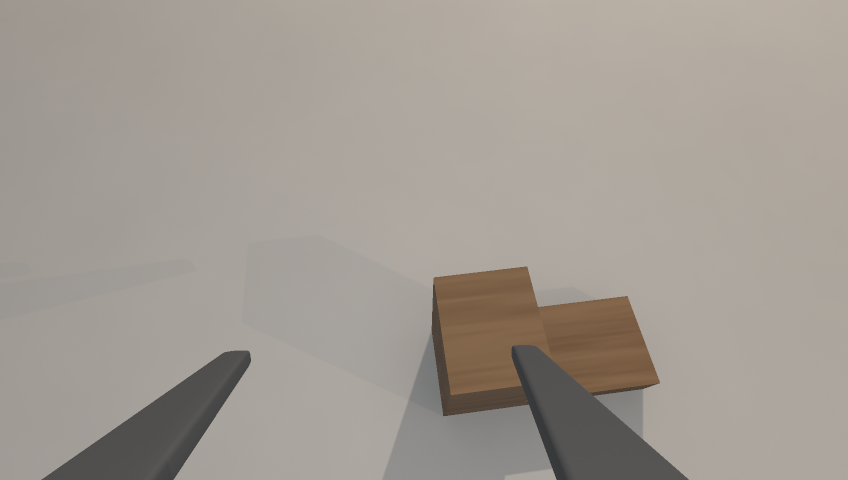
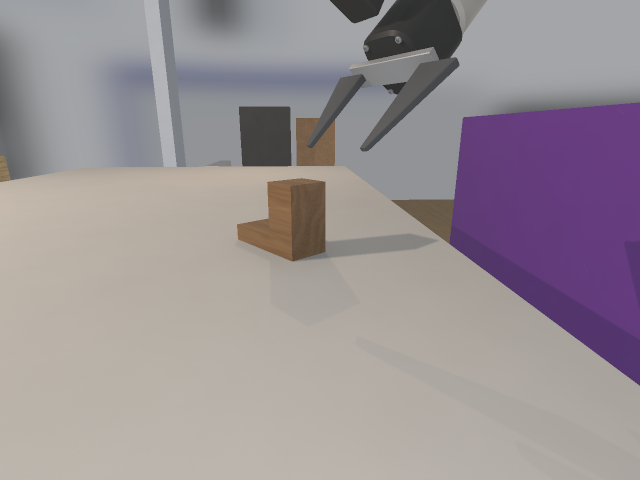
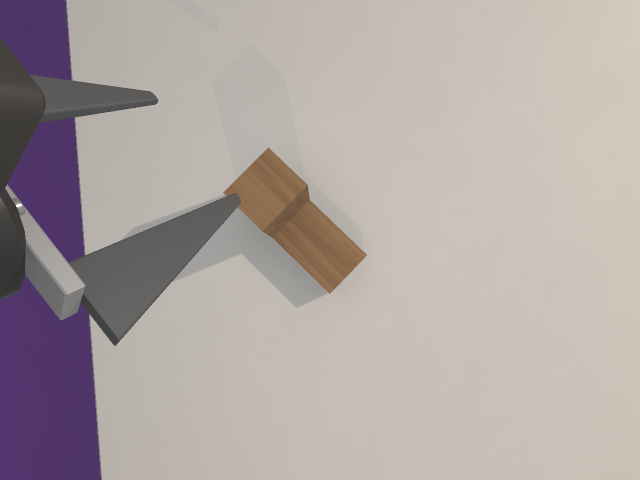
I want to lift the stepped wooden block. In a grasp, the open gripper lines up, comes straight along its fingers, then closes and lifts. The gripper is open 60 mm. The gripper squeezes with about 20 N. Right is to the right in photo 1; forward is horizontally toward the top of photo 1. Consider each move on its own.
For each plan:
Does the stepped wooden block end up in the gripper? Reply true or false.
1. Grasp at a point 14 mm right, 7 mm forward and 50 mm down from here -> false
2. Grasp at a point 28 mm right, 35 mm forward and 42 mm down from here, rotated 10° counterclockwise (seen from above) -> true
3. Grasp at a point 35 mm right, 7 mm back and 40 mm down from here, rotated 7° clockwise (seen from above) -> false
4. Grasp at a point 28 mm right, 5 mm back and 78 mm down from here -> false
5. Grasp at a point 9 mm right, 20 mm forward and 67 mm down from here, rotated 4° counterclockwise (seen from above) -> false
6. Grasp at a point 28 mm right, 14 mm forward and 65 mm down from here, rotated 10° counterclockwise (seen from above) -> true
